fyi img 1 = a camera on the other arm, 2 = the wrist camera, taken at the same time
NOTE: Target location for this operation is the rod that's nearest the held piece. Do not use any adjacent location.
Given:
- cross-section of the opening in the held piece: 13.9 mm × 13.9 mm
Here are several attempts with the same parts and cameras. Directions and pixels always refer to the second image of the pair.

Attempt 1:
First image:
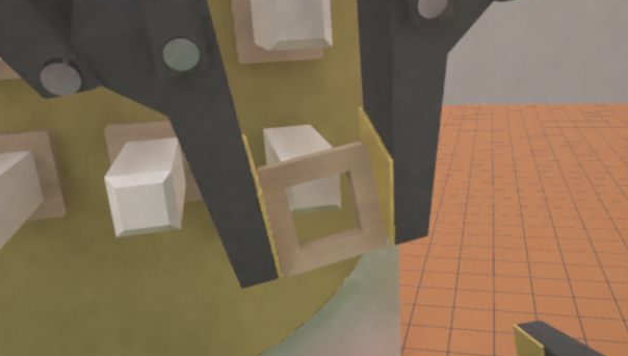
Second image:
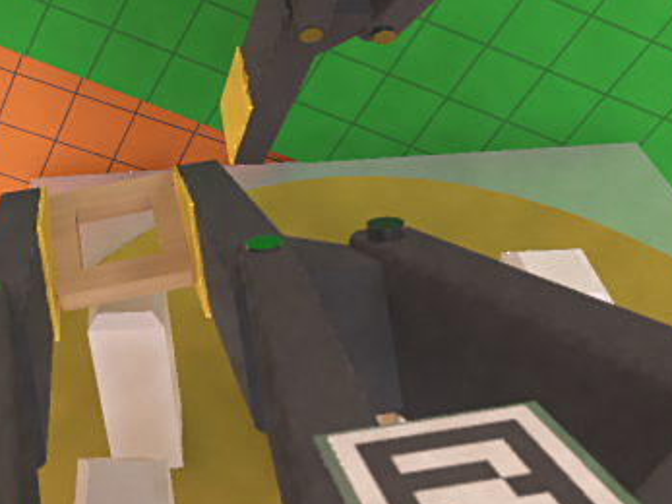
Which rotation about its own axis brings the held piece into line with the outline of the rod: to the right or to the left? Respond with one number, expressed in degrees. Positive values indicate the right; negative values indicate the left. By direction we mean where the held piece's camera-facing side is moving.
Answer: -8
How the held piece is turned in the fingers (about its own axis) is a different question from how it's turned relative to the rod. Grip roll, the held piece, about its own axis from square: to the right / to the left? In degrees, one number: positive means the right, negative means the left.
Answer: 0
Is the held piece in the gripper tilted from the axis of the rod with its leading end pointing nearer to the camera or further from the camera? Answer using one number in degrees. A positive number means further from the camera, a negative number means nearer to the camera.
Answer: 4
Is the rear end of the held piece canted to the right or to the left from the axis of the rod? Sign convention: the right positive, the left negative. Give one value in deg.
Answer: -3
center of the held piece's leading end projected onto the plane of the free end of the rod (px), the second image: (126, 284)

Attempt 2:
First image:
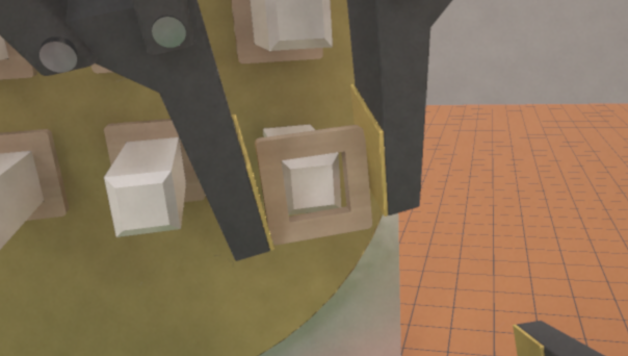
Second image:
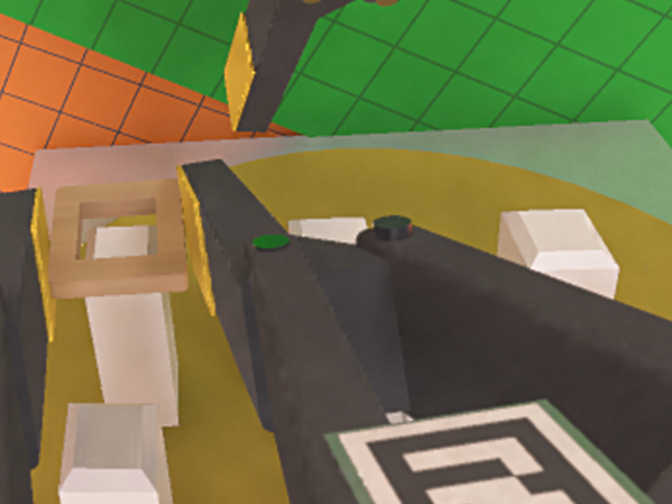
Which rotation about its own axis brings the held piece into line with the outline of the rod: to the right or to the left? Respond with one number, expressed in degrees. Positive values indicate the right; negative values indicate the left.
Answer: -2
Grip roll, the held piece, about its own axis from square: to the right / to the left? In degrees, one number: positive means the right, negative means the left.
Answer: -7
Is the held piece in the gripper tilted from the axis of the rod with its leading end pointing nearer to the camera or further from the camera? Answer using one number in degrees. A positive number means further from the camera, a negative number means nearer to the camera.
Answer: 1
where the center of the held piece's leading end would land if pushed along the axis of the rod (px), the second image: (120, 252)

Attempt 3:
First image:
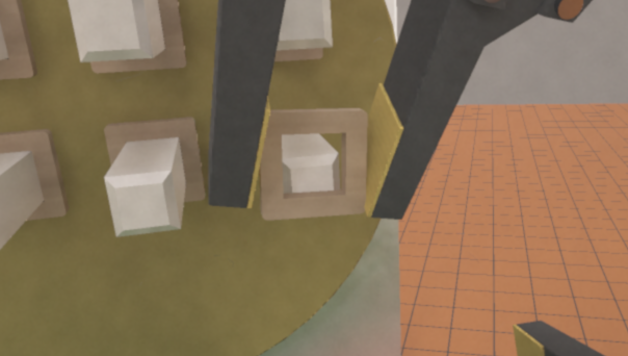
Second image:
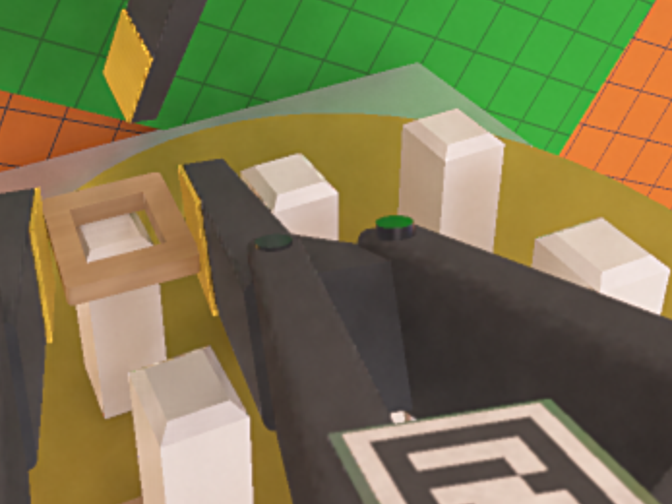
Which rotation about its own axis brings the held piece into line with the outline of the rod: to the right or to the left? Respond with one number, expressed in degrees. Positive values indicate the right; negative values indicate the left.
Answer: 4
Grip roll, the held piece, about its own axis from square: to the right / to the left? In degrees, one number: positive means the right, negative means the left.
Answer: 9
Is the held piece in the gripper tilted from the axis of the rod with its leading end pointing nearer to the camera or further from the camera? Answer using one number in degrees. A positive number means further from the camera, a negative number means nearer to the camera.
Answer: 1
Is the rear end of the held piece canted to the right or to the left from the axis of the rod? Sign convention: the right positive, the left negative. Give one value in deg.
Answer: 0
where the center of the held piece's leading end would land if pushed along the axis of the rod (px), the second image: (118, 247)

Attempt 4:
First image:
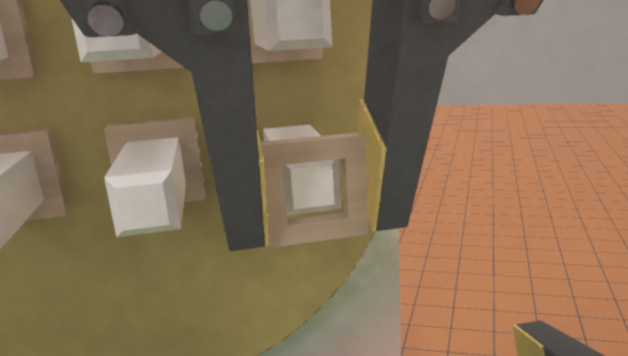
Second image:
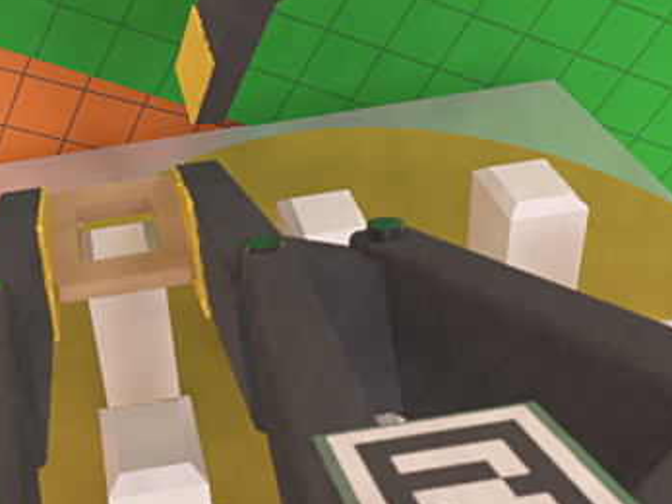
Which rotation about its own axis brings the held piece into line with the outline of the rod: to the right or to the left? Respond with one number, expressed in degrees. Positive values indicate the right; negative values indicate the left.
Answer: 0
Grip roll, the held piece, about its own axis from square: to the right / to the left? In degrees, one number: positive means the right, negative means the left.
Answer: 0
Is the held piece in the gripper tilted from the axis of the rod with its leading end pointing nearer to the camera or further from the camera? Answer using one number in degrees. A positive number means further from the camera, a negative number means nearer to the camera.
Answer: 0
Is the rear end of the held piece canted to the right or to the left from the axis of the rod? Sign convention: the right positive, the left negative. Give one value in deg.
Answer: 0
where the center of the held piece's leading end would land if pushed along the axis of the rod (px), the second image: (119, 245)
